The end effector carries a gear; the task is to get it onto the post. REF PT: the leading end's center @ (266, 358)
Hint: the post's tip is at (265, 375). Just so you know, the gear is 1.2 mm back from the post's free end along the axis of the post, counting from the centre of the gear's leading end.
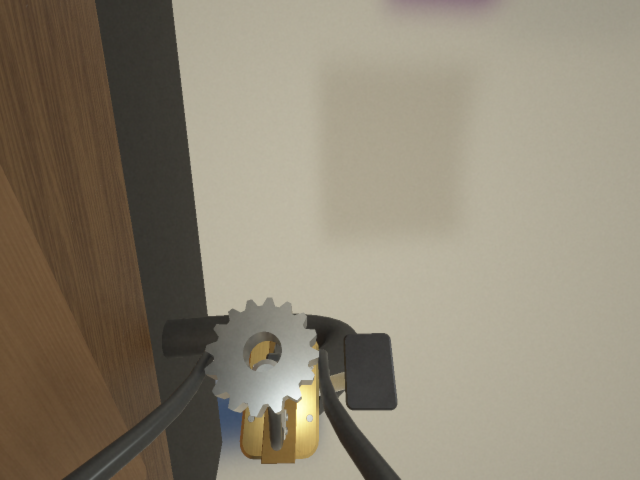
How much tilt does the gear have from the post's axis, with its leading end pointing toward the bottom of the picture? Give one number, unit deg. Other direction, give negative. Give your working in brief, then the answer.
Leading end at (266, 358)
10 mm back along its center line: (263, 353)
If it were straight, that would be at (264, 354)
The difference has a component of 1.4 px toward the top of the picture
At about 2.95 px/mm, that's 1.4 / 2.95 = 0.5 mm
Its rear end leans asin(0.5 / 10) = 3° that way, so its leading end points toward the bottom of the picture
=> 3

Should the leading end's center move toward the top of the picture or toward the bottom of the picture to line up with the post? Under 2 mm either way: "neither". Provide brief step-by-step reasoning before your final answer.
Leading end at (266, 358), post at (265, 375)
Gap along the axis ≈ 1.2 mm
Pushed straight on, it lands at (266, 359)
Its miss has a component of 16.8 px toward the top of the picture
Scale that way ≈ 2.79 px/mm
Offset = 16.8 / 2.79 = 6.0 mm
=> Down
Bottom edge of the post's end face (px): (264, 388)
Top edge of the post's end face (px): (266, 363)
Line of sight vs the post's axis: 7°
